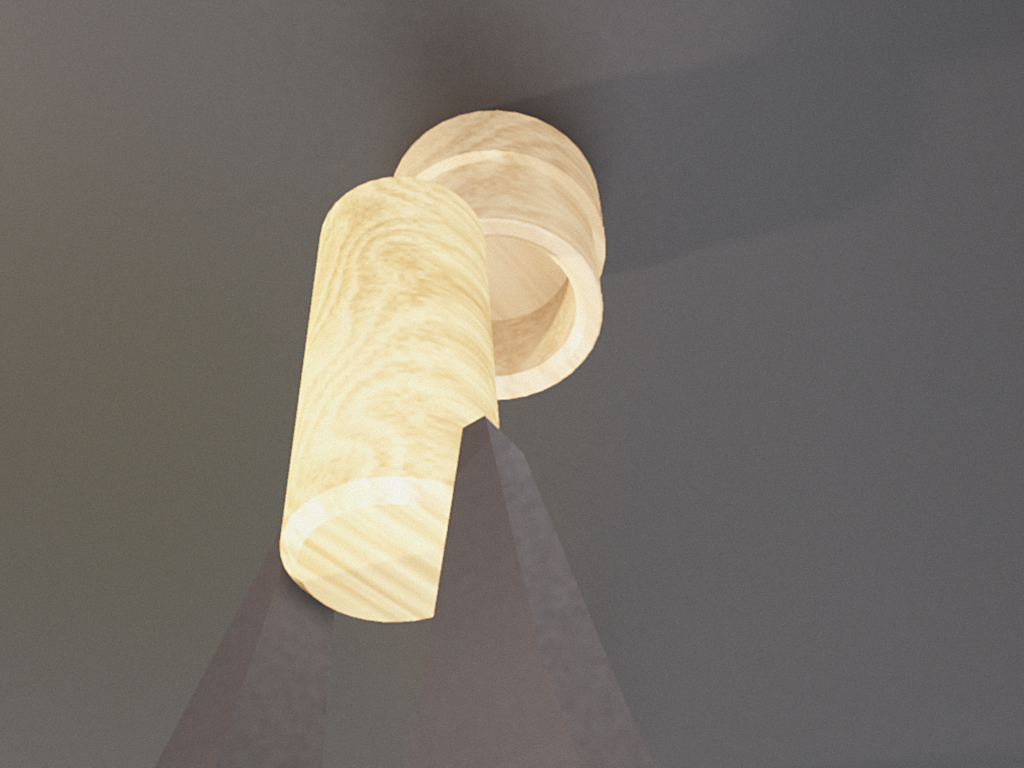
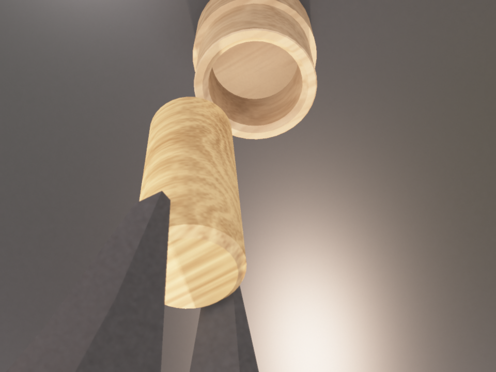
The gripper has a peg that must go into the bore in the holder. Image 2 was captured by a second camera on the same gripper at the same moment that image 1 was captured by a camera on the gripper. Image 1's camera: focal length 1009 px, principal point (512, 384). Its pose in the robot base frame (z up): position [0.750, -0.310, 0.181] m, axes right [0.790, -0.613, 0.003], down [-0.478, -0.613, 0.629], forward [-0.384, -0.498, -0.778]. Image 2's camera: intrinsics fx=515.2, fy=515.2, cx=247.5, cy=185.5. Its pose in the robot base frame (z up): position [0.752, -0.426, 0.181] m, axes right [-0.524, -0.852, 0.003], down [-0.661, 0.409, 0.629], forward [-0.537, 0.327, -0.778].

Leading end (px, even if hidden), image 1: (403, 240)
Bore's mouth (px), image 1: (492, 316)
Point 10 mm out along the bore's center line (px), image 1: (491, 351)
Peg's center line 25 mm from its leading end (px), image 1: (401, 345)
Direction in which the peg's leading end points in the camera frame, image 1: [-0.06, -0.68, 0.73]
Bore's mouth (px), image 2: (255, 88)
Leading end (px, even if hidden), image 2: (191, 130)
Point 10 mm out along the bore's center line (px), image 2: (256, 104)
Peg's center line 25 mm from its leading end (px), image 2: (190, 176)
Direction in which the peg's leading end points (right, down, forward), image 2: [-0.08, -0.59, 0.81]
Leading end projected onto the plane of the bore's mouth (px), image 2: (192, 120)
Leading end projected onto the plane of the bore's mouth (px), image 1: (406, 220)
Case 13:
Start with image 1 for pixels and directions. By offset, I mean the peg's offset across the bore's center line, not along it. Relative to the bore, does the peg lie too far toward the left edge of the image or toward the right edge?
It lies too far toward the left edge.
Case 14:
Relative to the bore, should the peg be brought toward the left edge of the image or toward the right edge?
It should be brought toward the right edge.
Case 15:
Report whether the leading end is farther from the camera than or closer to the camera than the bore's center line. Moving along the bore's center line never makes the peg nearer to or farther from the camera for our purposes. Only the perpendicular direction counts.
Closer
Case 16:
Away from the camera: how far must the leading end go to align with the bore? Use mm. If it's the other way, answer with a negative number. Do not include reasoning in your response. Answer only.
17.3
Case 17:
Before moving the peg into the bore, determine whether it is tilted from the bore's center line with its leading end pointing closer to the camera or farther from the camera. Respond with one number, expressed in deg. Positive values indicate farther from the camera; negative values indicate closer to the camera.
-4
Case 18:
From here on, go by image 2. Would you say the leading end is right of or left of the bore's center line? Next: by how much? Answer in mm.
19.1 mm left
